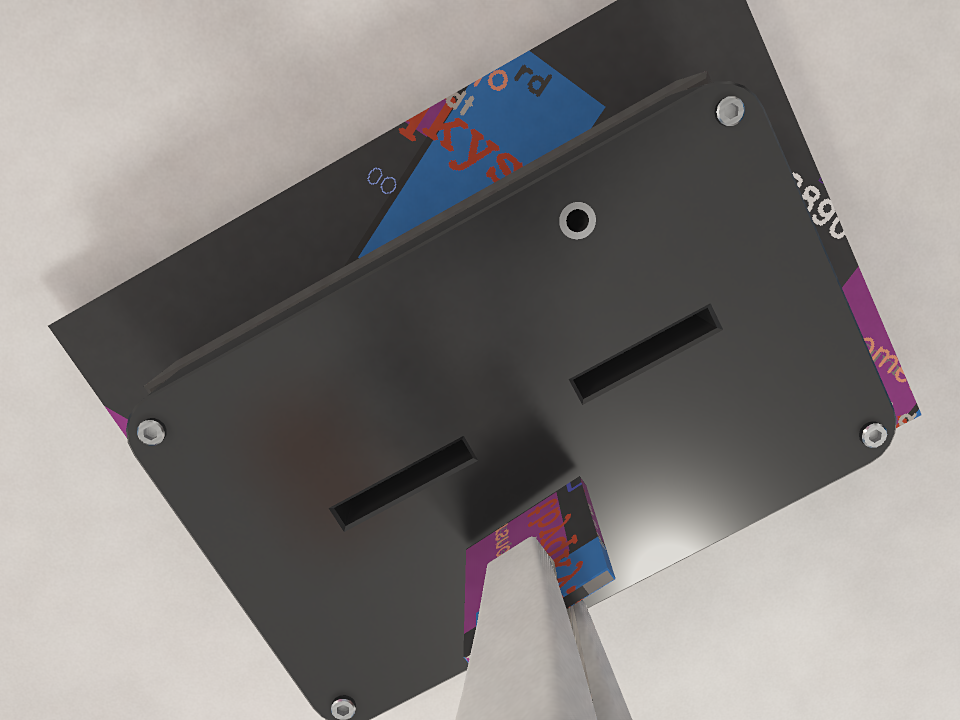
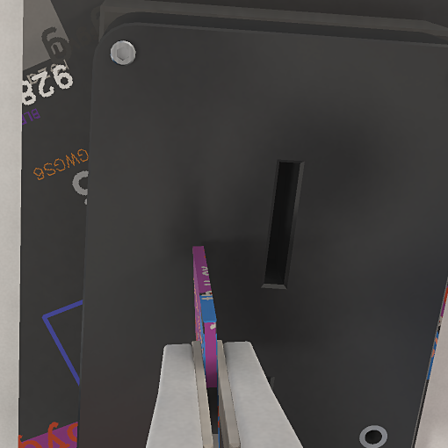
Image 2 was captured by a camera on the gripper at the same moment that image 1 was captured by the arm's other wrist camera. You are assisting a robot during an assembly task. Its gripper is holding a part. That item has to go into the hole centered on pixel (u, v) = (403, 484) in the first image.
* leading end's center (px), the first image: (525, 516)
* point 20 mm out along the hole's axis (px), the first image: (397, 534)
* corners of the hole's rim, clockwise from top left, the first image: (333, 509), (462, 440), (473, 459), (345, 527)
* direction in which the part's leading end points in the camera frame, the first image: [-0.01, -0.27, 0.96]
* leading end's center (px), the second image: (199, 301)
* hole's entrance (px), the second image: (282, 226)
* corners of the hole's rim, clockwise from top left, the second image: (280, 162), (300, 164), (284, 286), (264, 284)
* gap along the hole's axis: 2.8 mm
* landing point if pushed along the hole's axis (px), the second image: (199, 295)
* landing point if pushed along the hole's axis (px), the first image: (523, 510)
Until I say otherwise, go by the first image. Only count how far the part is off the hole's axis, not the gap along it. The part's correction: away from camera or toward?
Toward the camera.
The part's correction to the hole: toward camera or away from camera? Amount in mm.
Toward camera, 6.7 mm.
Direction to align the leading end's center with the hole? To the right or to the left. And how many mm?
left, 21.0 mm
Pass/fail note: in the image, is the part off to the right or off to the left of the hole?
Off to the right
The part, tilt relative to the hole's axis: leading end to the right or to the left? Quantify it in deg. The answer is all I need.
right, 3 degrees
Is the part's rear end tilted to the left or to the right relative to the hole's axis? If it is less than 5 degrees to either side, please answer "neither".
neither
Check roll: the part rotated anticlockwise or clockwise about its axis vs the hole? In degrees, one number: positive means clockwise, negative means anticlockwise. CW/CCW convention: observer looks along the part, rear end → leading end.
-6
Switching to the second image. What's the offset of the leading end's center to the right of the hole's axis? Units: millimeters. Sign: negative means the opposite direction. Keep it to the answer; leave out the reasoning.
-19.3
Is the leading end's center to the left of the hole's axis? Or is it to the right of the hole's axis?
left
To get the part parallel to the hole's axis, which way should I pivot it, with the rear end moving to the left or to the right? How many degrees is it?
left, 1 degree
